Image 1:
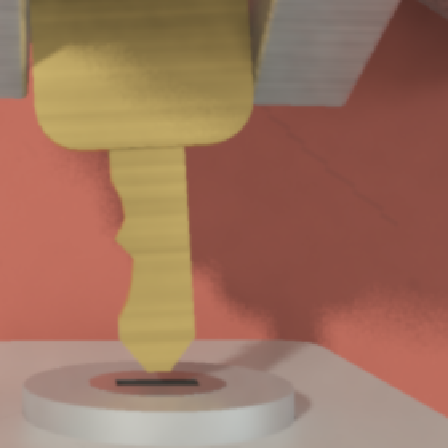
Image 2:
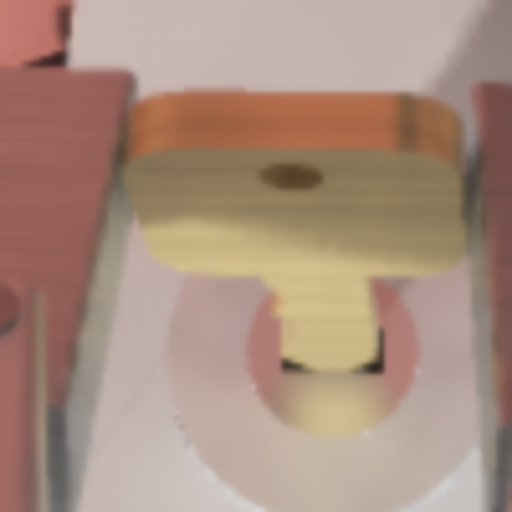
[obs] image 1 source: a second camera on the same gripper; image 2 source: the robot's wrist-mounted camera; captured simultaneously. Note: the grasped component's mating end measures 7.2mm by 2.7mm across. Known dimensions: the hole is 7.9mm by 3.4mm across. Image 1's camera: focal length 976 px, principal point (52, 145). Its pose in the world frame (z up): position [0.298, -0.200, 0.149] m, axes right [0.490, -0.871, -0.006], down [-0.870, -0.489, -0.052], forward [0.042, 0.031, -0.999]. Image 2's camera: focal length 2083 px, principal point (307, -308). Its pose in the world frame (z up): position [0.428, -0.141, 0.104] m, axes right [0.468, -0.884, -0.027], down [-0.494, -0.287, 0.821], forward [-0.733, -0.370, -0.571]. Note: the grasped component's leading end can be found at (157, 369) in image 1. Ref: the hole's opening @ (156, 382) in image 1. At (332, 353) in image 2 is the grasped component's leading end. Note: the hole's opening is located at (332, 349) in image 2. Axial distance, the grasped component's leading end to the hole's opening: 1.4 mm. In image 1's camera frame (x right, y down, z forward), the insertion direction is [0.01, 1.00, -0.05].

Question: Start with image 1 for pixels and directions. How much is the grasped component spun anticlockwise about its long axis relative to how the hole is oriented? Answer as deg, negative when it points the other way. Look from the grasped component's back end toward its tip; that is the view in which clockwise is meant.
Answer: -1
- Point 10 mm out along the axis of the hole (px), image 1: (155, 277)
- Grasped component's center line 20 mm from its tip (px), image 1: (145, 159)
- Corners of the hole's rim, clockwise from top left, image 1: (114, 379), (195, 379), (200, 386), (116, 386)
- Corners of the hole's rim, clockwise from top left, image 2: (282, 326), (384, 328), (383, 372), (280, 371)
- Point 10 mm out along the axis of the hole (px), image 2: (329, 306)
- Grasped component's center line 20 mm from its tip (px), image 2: (313, 256)
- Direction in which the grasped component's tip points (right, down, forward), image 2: [0.07, 0.59, 0.81]
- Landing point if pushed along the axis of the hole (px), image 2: (332, 359)
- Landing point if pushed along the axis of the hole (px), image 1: (157, 384)
